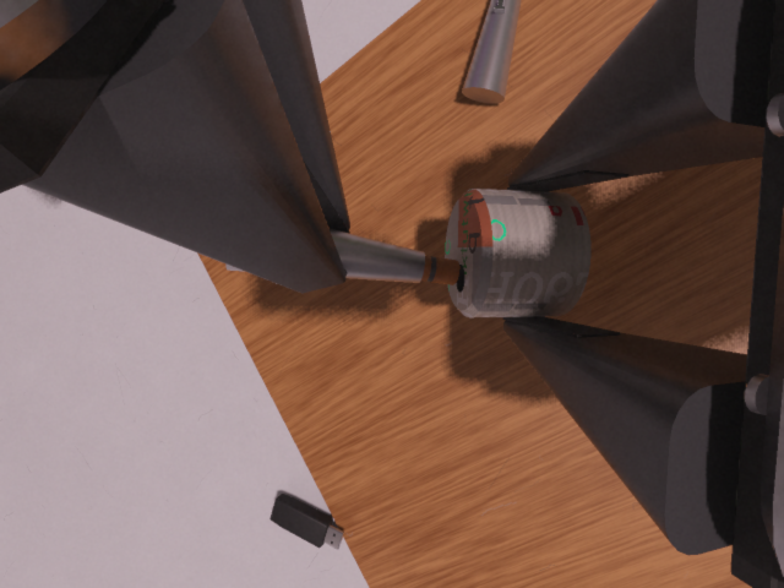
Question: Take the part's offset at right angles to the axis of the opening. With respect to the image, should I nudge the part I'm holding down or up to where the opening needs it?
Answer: down

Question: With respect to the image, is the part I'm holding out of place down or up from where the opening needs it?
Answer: up

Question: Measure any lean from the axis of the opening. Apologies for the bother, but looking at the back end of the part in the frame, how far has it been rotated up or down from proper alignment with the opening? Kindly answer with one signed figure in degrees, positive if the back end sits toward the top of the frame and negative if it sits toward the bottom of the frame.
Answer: +8.3°

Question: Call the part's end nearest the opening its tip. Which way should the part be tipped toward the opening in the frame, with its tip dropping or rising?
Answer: rising
